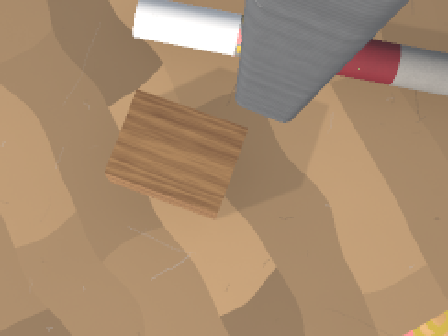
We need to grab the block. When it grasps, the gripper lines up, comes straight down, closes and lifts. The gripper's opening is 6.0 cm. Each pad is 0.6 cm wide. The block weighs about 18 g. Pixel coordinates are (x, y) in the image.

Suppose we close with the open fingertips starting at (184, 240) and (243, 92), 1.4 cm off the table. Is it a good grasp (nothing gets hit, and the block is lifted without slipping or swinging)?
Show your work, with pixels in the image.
Way in: clear.
The fingers overlap it by 0.7 cm from their tips.
Width at the pads: 3.2 cm
Once gripped, the pads press on it head-on.
Weight: about 18 g
Center of mass: (176, 156), 1.5 cm horizontally from the middle of where it's gripped
The pads can hold that.
Answer: Yes
